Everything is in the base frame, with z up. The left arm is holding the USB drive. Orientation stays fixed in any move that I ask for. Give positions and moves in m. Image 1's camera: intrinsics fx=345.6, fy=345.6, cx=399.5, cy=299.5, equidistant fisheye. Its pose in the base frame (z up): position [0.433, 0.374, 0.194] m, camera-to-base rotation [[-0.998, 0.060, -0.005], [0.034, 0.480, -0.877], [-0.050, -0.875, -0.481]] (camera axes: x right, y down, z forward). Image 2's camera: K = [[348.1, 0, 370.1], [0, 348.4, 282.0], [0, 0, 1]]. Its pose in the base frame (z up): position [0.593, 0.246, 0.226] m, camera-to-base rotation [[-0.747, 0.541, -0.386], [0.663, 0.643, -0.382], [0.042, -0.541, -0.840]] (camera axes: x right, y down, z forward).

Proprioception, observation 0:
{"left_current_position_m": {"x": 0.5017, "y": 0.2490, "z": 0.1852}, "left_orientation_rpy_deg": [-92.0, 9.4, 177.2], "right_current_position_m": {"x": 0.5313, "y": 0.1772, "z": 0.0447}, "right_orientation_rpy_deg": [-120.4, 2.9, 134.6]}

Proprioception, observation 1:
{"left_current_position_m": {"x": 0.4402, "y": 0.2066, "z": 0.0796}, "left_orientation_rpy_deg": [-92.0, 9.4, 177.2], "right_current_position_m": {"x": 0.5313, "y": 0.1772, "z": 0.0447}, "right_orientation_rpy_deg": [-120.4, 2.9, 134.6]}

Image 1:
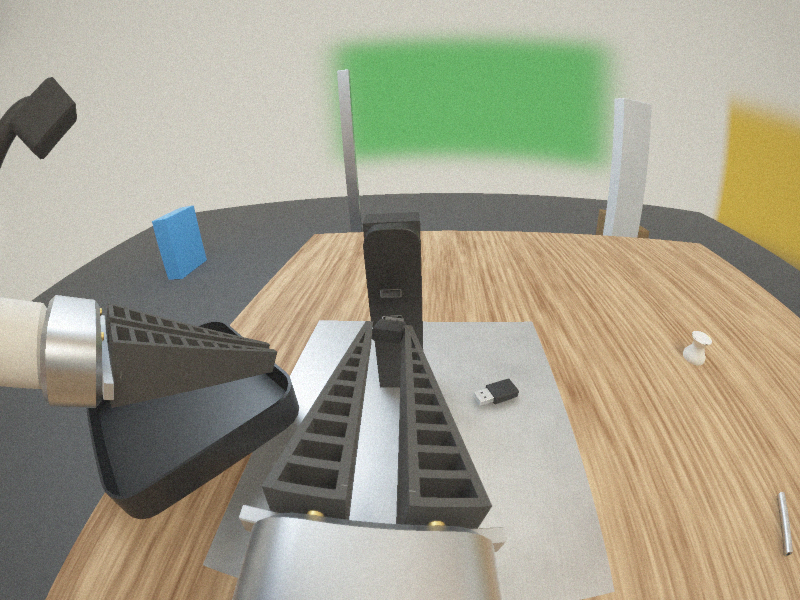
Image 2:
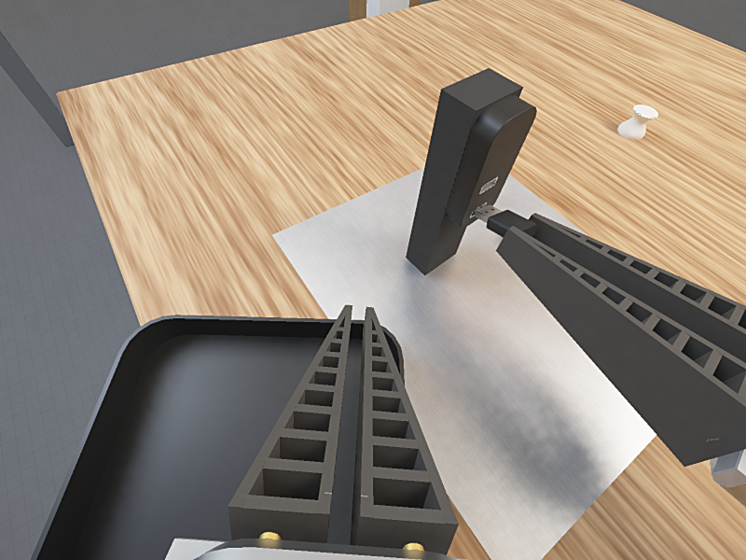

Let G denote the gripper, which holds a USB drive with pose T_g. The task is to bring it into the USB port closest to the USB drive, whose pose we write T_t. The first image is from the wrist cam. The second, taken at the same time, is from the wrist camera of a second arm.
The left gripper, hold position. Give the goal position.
{"x": 0.4402, "y": 0.2066, "z": 0.0796}
